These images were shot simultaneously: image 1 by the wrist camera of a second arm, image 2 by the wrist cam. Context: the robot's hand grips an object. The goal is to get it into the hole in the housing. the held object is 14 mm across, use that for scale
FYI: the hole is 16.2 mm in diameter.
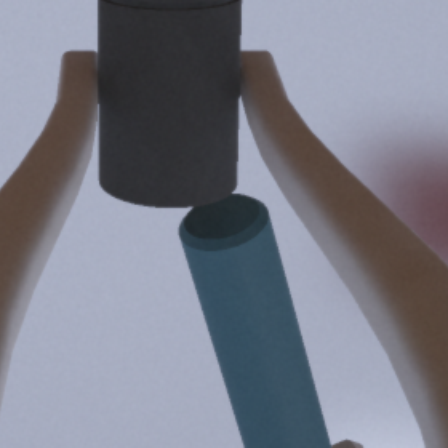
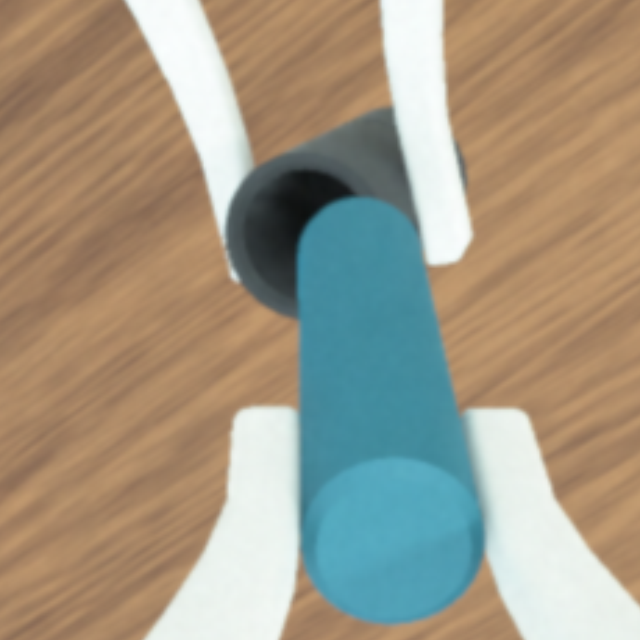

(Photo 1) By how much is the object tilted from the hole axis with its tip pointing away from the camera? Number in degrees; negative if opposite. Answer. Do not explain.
-10

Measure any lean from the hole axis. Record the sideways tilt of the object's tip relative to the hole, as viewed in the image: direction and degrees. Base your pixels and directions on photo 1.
Left, 15°

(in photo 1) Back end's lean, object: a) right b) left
a

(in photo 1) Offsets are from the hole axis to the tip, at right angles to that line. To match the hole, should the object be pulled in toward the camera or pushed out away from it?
Pulled in

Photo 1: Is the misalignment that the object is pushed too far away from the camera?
Yes

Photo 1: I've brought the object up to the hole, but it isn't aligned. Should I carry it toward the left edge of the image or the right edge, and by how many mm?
The left edge, 8 mm

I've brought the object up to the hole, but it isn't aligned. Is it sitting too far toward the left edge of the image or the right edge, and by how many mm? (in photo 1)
The right edge, 8 mm
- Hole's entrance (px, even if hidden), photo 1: (167, 180)
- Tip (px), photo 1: (221, 215)
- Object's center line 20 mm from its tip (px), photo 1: (251, 320)
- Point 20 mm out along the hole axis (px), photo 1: (166, 303)
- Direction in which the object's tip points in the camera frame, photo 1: [-0.28, -0.89, -0.35]
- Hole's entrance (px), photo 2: (305, 237)
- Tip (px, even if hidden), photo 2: (359, 253)
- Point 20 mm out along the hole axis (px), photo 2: (251, 272)
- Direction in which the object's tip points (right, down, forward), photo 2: [0.02, -0.34, 0.94]
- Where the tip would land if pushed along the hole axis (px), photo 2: (373, 243)
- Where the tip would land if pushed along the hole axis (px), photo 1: (222, 175)
